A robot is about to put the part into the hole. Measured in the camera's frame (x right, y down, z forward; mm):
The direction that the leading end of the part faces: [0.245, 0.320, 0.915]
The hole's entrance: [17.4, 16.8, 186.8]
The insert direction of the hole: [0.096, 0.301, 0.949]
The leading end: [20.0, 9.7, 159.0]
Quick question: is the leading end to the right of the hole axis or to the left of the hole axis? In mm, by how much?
5.4 mm right
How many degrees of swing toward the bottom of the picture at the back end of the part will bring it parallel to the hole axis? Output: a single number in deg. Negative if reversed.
1.6
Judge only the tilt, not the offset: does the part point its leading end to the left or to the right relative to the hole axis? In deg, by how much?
8.6° right
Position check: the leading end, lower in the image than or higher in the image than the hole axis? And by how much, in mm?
1.6 mm lower
